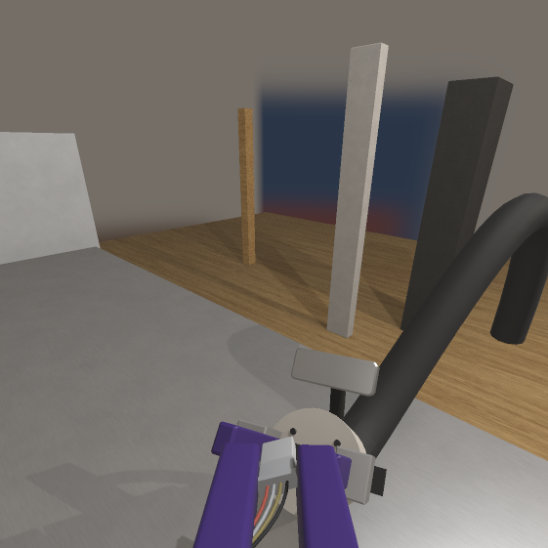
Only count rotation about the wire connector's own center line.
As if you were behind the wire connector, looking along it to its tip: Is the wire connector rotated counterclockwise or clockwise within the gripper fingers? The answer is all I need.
Counterclockwise

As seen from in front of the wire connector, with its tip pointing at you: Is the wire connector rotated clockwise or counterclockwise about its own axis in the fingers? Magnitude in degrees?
Clockwise, 18°
